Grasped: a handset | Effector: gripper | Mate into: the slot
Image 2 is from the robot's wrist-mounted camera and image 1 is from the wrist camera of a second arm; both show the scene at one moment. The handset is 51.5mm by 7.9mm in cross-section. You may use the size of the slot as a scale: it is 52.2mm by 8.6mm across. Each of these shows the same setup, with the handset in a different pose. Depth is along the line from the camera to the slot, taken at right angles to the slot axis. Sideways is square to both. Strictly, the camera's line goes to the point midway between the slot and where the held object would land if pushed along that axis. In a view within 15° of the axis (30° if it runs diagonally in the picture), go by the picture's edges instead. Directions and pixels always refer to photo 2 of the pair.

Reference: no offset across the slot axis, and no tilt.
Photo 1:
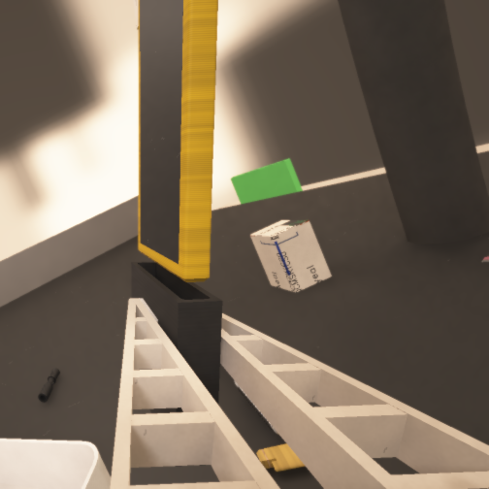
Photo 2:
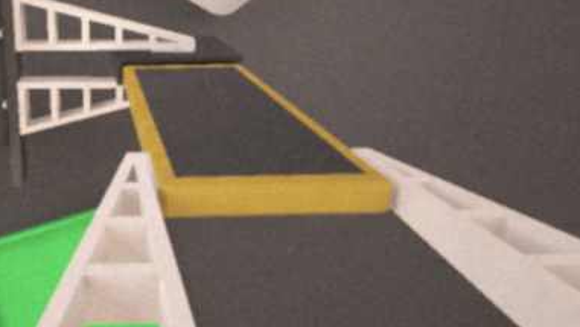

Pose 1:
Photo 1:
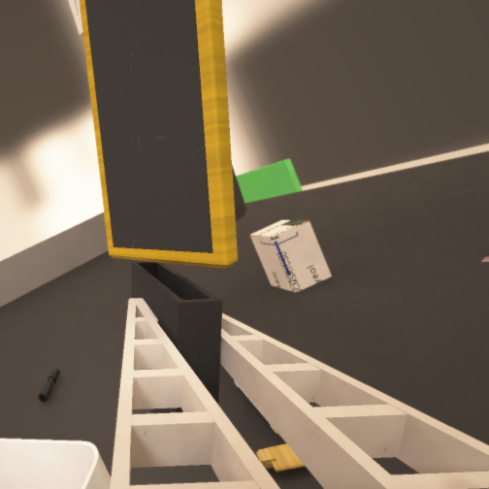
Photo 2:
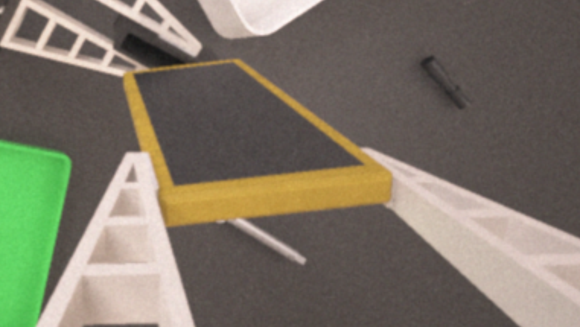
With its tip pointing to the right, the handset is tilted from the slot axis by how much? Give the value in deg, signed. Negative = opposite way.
-5

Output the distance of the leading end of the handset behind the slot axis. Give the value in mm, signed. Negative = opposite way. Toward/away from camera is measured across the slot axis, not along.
2

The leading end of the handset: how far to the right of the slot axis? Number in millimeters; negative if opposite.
2

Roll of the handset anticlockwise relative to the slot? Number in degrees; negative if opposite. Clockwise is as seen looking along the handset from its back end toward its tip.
35
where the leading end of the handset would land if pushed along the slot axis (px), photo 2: (179, 69)
